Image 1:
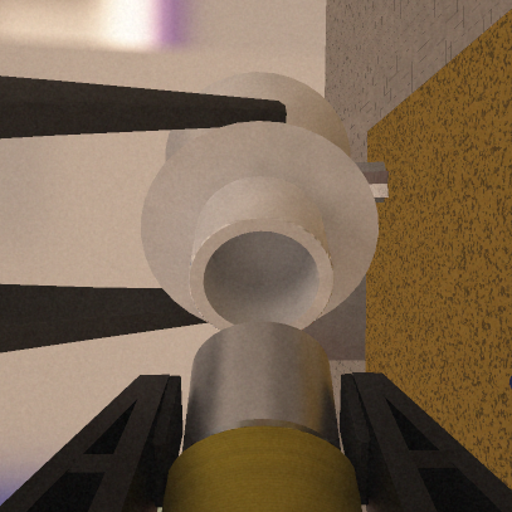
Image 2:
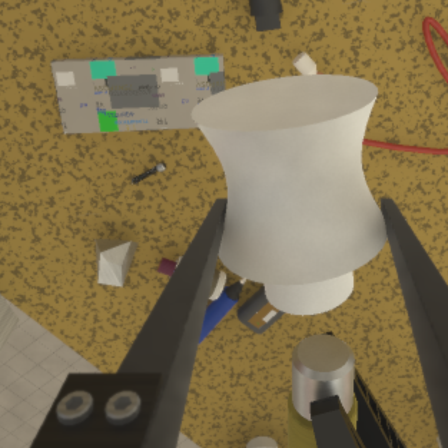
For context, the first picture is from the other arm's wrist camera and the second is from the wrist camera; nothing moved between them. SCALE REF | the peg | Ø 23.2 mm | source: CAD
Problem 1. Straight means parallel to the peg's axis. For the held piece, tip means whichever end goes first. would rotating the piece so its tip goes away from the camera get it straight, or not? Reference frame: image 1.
yes
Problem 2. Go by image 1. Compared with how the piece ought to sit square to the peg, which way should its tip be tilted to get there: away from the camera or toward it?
Away from the camera
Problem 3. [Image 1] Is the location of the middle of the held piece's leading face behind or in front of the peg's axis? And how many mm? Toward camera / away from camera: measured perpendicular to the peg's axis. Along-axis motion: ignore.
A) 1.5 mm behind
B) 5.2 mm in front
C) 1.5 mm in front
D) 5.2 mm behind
D
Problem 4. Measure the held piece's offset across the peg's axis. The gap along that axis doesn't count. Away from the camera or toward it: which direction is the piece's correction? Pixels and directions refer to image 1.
Toward the camera.
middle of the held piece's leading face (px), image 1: [261, 282]
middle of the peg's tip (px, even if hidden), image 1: [260, 364]
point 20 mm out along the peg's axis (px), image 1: [260, 288]
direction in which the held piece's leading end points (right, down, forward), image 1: [0.02, 0.43, -0.90]
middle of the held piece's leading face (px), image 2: [309, 285]
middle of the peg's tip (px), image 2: [323, 352]
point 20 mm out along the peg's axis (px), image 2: [324, 306]
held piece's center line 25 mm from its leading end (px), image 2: [301, 223]
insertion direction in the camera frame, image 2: [0.00, 0.95, 0.30]
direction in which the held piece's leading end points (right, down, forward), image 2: [0.12, 0.94, 0.31]
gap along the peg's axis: 28.4 mm
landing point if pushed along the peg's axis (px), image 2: [309, 351]
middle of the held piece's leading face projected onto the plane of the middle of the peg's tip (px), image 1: [262, 385]
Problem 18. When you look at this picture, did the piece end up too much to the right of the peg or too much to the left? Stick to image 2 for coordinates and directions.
left
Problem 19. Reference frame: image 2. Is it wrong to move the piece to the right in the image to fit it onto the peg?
No
